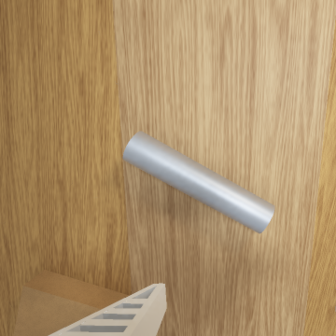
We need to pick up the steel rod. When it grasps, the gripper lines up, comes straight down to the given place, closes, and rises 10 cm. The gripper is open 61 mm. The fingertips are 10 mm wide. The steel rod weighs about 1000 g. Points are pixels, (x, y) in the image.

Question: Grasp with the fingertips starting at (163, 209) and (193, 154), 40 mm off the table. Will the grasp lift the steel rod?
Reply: No.
